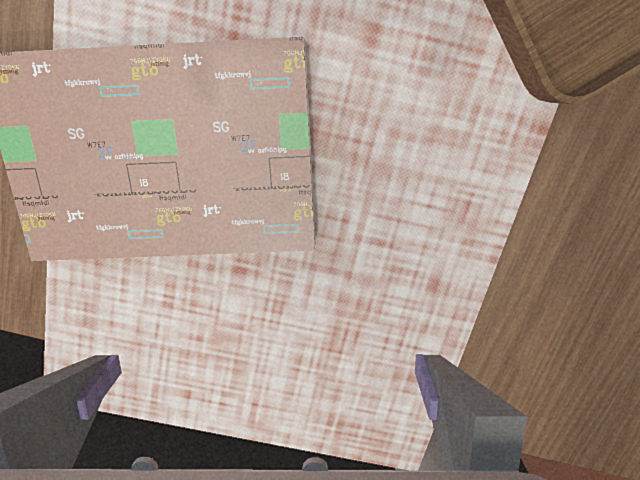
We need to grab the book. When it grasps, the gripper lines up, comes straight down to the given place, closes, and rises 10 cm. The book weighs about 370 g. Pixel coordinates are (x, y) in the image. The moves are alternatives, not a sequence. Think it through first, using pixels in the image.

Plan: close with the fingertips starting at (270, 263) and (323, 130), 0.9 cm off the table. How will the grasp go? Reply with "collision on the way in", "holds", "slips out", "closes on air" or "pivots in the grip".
Way in: clear.
The fingers overlap it by 1.1 cm from their tips.
They meet a corner or a slope.
That's too steep for friction to hold.
Answer: slips out

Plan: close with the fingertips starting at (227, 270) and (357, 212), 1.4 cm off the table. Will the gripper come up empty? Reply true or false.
Way in: clear.
The fingers overlap it by 0.6 cm from their tips.
They meet a corner or a slope.
That's too steep for friction to hold.
Answer: true
